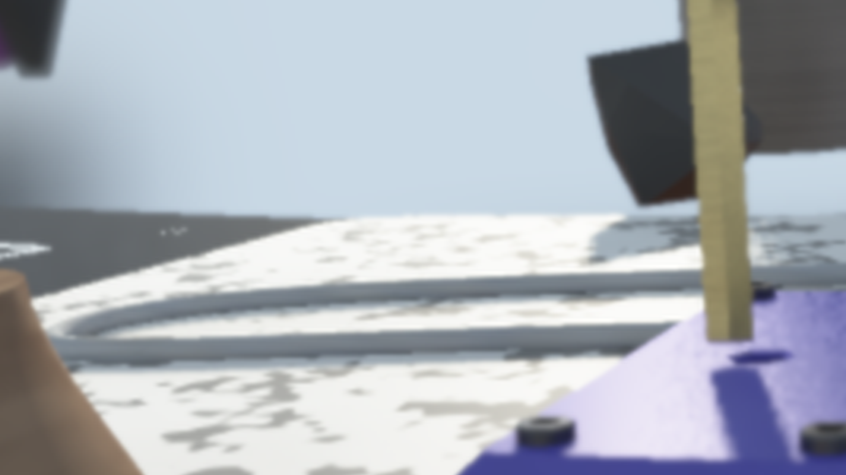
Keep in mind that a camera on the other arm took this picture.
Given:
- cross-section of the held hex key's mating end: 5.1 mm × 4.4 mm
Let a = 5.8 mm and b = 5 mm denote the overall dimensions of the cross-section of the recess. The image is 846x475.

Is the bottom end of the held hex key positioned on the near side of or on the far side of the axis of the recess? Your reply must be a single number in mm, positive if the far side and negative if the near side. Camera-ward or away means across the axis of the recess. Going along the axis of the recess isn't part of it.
-2

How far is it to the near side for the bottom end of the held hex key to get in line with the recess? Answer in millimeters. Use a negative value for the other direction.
-2

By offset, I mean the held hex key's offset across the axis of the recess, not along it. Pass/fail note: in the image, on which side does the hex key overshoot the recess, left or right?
Left

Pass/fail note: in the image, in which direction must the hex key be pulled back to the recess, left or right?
Right

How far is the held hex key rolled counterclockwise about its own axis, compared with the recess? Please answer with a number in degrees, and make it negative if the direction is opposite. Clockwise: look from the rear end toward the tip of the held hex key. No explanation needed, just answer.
-14

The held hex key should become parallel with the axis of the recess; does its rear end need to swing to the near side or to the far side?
Near side

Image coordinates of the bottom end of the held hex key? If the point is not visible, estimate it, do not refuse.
[730, 342]

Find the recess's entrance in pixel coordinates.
[760, 356]

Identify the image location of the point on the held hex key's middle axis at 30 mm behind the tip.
[712, 14]

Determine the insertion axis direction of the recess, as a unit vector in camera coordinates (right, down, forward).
[0.07, 1.00, 0.04]

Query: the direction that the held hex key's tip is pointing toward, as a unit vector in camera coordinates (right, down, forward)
[0.05, 0.99, -0.09]

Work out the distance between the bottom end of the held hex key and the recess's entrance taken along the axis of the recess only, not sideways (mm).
2 mm

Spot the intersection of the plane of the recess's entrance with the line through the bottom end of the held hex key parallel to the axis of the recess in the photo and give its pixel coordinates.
[731, 362]
